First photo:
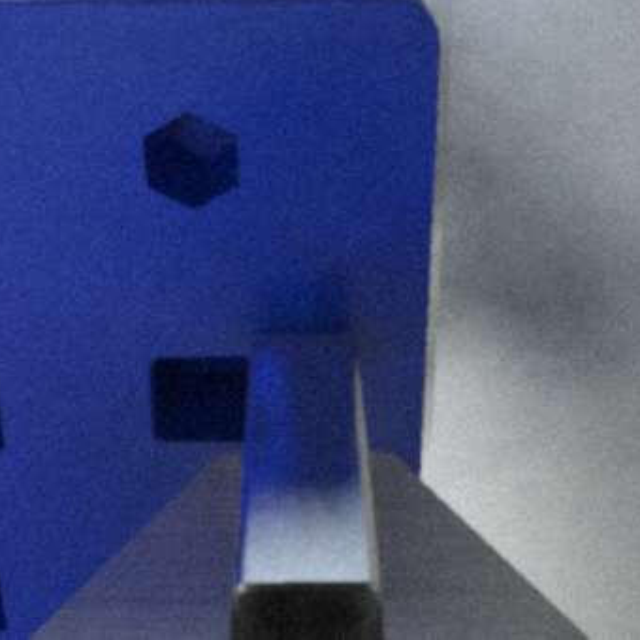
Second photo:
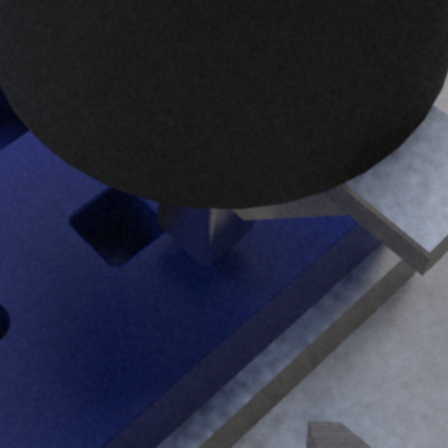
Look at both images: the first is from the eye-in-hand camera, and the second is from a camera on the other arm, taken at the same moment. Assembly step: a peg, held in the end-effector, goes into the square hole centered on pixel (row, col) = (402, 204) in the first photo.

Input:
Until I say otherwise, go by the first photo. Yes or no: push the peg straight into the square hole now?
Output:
No. Move the peg 14.3 mm left and 11.2 mm to the far side. Then slide it straight in.
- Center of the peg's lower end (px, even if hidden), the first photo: (304, 376)
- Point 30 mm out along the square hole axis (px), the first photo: (181, 556)
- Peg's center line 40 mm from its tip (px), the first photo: (307, 622)
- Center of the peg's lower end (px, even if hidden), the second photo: (205, 224)
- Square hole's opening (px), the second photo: (118, 222)
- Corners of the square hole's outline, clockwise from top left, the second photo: (66, 219), (121, 179), (170, 225), (115, 269)
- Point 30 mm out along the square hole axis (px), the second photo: (120, 138)
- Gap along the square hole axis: 7.3 mm
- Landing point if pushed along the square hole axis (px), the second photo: (202, 243)
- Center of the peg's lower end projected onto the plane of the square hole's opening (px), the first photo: (303, 346)
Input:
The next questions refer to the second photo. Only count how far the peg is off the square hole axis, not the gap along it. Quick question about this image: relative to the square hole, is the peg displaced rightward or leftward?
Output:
It's displaced rightward.
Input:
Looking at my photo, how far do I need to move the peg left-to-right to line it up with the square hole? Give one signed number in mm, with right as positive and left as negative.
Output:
-17.9 mm
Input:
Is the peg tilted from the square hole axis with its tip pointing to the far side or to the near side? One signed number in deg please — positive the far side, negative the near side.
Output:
+2
